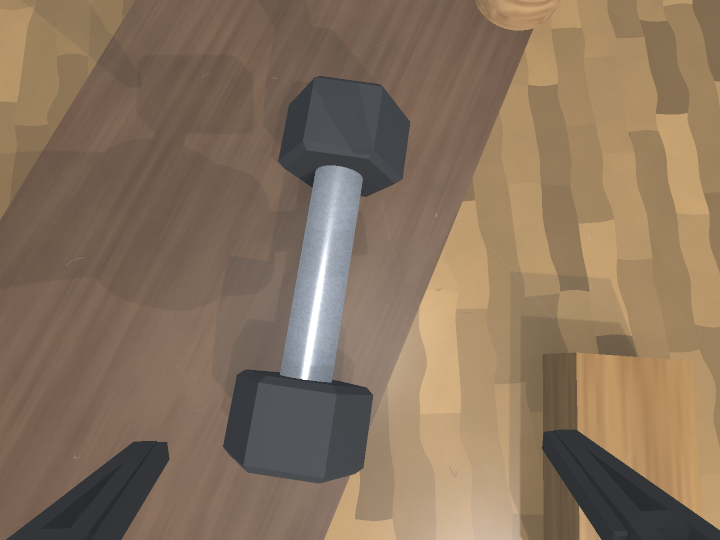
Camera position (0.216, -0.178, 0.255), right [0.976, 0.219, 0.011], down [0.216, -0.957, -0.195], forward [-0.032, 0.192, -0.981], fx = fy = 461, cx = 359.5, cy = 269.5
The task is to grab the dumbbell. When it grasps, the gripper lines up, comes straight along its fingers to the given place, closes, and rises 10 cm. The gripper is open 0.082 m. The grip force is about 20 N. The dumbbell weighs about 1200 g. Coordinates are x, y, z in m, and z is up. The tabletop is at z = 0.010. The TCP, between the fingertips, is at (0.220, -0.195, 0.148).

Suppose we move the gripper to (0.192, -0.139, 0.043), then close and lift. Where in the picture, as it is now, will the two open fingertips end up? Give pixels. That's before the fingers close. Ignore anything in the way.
(237, 269) and (411, 266)

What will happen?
It slips out of the fingers as they lift.

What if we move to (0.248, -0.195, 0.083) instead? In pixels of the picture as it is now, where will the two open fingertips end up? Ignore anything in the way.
(316, 433) and (545, 426)

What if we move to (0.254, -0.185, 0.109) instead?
(336, 414) and (602, 407)

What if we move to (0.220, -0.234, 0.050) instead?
(235, 500) and (434, 494)

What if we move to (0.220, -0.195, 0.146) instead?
(174, 447) and (537, 437)

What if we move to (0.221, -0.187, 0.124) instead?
(218, 401) and (516, 393)

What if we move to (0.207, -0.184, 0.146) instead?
(134, 381) and (489, 372)
